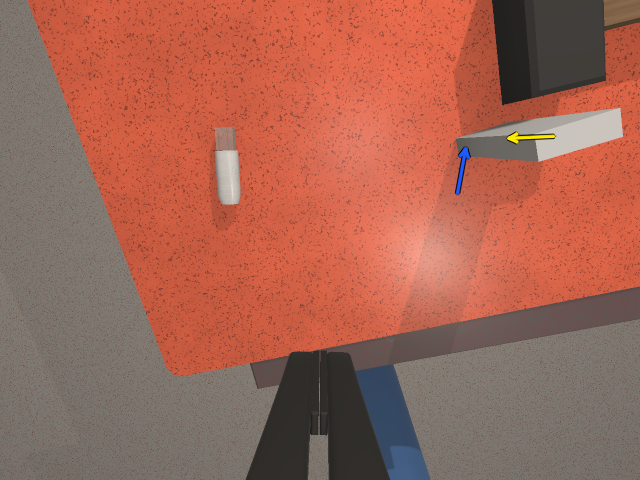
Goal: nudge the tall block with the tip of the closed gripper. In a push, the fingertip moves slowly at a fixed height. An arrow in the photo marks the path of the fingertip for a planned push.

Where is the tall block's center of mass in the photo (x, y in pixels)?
(520, 137)
